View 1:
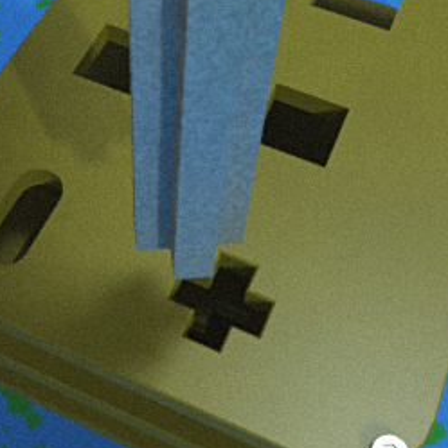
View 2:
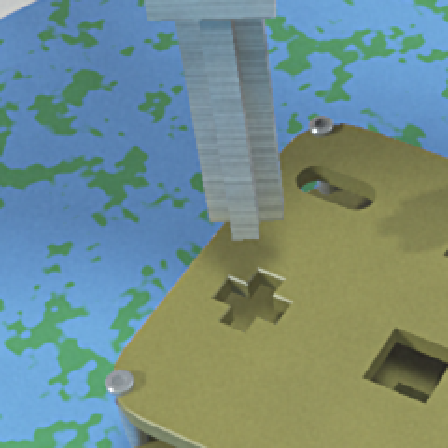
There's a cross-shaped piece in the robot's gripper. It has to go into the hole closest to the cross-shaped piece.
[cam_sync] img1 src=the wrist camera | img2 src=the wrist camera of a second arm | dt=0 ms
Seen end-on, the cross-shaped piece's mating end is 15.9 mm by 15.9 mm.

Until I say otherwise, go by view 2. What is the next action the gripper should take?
Twist the cross-shaped piece 30 deg clockwise, as seen from its top. Shift the cross-shaped piece 2.5 mm to the left and 5.7 mm toward the viewer. Then slide it straight in.
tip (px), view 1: [187, 230]
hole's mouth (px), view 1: [220, 299]
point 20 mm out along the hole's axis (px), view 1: [227, 245]
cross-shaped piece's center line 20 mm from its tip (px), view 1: [193, 154]
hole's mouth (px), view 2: [251, 299]
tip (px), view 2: [247, 211]
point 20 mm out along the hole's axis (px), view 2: [241, 241]
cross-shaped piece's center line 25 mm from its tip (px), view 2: [235, 128]
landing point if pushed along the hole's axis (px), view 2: [259, 279]
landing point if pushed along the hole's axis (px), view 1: [184, 294]
